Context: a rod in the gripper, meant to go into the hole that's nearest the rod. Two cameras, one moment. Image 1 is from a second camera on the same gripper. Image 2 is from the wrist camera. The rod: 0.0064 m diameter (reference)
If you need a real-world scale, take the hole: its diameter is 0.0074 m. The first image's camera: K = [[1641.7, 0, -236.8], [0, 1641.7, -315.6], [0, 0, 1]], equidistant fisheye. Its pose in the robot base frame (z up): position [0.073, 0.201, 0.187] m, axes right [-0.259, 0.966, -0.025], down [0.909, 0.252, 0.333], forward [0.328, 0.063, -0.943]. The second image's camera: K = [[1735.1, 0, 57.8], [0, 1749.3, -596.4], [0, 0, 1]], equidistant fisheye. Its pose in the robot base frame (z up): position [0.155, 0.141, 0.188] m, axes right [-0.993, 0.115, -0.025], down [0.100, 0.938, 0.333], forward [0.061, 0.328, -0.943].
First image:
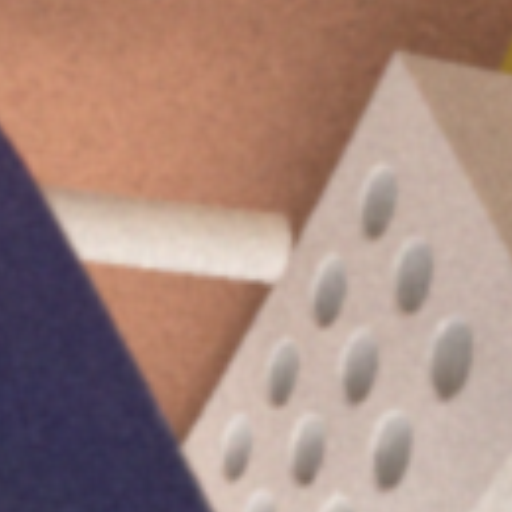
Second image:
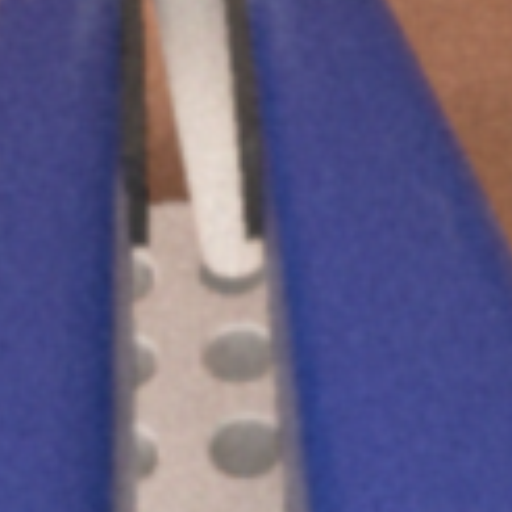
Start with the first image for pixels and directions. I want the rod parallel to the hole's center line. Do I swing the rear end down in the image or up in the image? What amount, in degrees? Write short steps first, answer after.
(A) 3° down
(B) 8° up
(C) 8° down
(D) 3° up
Tip at (276, 247)
20 mm back along its center line: (77, 223)
If it were straight, that would be at (81, 212)
The difference has a component of 11.5 px down in the image
At about 10.89 px/mm, that's 11.5 / 10.89 = 1.1 mm
Its rear end leans asin(1.1 / 20) = 3° that way, so its tip points up in the image
=> D
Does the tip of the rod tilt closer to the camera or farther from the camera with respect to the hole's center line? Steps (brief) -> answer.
If it were straight, the rod would be seen about 64° from end-on
It's seen about 67° from end-on
Its rear end leans 67 - 64 = 3° farther from the camera, so its tip points closer to the camera
=> closer
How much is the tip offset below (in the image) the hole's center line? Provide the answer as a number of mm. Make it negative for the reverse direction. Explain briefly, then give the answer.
Tip at (276, 247), hole at (410, 276)
Gap along the axis ≈ 15.1 mm
Pushed straight in, it lands at (411, 269)
Its miss has a component of 7.4 px up in the image
Scale that way ≈ 10.2 px/mm
Offset = 7.4 / 10.2 = 0.7 mm
=> -0.7
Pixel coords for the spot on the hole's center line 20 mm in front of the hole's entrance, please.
(230, 247)
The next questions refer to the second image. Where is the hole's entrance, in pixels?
(240, 352)
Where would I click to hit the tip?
(236, 251)
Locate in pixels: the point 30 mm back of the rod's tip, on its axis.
(194, 23)
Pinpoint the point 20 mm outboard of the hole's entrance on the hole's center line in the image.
(229, 223)
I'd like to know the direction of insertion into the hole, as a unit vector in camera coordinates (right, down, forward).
[0.11, 0.94, 0.33]
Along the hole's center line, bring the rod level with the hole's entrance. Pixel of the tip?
(244, 348)
